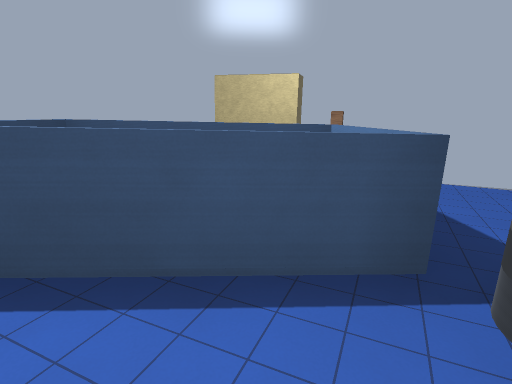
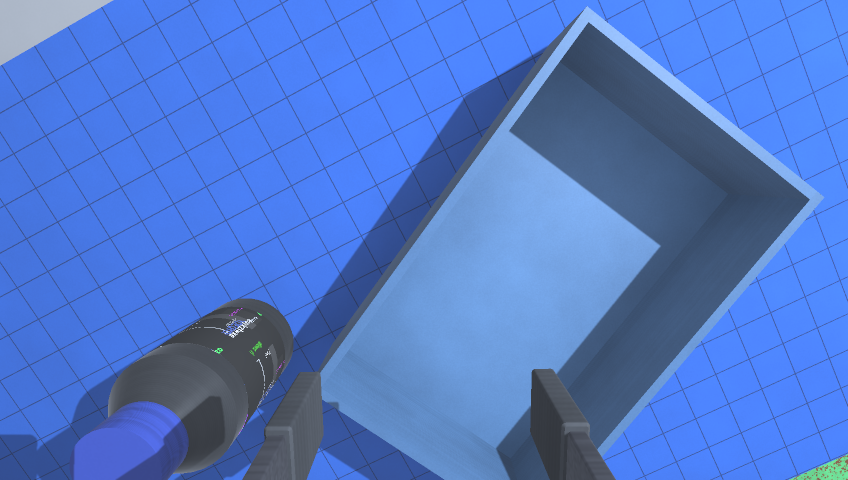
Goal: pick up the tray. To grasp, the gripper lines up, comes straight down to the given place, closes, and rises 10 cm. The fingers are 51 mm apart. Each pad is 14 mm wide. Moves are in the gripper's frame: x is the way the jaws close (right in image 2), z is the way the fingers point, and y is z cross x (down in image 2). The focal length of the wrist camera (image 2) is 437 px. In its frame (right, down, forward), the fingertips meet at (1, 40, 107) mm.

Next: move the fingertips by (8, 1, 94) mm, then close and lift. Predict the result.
A finger hits the tray on the way in.

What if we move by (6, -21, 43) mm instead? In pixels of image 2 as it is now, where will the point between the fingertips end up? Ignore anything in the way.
(443, 276)

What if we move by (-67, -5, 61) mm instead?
(251, 309)

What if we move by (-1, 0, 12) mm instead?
(422, 378)

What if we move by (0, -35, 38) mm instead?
(424, 237)

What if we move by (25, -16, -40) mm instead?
(598, 442)

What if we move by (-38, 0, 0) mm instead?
(271, 404)

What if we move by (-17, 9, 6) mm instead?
(361, 423)

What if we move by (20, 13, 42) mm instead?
(483, 372)
